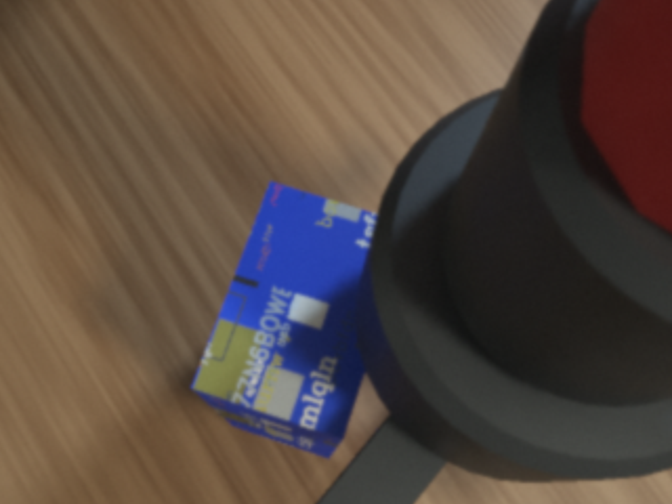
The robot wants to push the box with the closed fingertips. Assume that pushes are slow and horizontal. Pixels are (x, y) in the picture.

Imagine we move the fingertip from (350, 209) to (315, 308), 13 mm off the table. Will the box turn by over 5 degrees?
No.
